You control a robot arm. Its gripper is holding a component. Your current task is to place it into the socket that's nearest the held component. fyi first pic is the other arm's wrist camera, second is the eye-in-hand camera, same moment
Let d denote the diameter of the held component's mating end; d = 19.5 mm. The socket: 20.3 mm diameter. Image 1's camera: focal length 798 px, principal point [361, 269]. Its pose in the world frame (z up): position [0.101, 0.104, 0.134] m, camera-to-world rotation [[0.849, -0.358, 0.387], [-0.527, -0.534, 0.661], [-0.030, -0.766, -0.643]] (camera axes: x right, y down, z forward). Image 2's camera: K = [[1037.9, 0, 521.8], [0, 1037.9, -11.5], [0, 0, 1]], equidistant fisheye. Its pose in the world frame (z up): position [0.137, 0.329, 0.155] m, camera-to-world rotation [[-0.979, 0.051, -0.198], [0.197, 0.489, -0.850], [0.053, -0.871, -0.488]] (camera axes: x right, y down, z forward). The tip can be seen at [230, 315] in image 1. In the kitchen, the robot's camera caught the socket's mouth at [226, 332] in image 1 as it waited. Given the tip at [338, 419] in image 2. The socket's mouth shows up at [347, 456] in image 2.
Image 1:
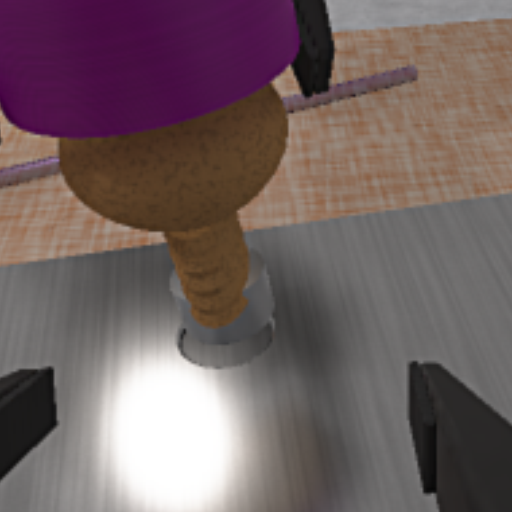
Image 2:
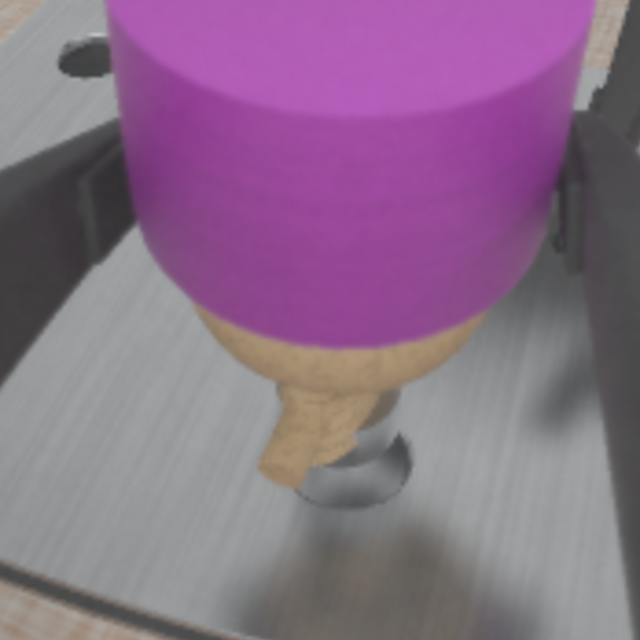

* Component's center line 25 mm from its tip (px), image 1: [200, 218]
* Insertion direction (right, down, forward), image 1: [0.03, 0.77, 0.64]
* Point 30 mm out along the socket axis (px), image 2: [334, 338]
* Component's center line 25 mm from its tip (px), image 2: [339, 329]
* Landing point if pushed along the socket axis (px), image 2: [341, 443]
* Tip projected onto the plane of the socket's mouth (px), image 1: [234, 338]

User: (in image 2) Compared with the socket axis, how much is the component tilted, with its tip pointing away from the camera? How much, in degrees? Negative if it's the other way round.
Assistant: 6

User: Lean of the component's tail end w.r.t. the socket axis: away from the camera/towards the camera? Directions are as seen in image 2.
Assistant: Towards

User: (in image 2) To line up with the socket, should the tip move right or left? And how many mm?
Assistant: 1 mm right

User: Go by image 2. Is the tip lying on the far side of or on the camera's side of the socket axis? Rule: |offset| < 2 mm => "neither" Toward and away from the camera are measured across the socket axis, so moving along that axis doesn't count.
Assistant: Far side

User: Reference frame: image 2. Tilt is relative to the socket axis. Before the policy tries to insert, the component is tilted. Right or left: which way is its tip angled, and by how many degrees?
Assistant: Left, 3 degrees

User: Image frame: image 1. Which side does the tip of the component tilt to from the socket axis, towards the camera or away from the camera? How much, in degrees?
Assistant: 5 deg towards

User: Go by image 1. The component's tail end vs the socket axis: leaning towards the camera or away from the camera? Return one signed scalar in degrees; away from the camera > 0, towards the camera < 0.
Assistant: 5

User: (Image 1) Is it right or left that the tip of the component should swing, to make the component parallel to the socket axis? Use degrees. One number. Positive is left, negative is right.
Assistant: 5

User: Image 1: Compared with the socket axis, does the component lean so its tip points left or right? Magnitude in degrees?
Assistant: 5 deg right
